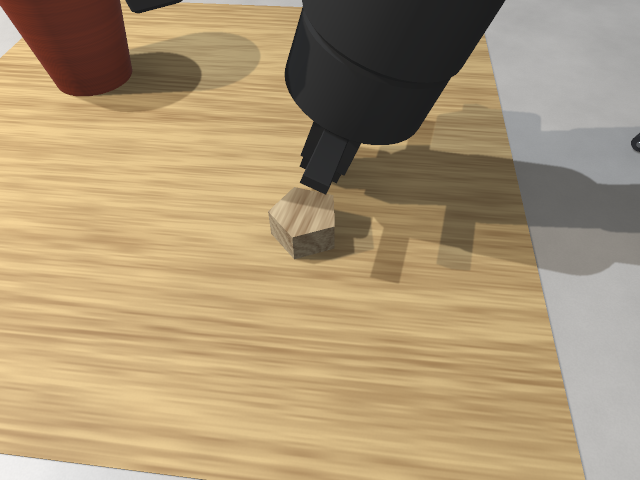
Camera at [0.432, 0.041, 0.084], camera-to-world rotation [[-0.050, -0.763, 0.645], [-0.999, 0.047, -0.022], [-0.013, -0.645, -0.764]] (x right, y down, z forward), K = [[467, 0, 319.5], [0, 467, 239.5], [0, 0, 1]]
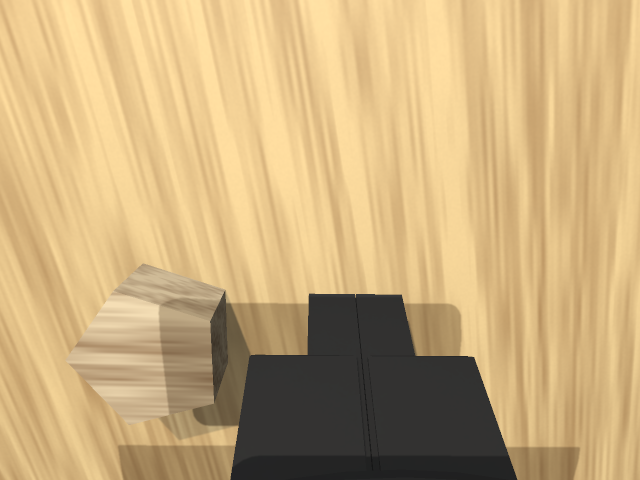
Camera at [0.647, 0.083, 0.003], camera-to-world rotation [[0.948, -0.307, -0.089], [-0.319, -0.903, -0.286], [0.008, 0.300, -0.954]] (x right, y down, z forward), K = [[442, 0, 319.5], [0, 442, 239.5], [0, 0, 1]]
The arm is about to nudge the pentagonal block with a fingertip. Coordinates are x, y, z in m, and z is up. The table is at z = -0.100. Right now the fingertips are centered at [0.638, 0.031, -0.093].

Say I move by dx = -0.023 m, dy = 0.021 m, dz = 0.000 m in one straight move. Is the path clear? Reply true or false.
false
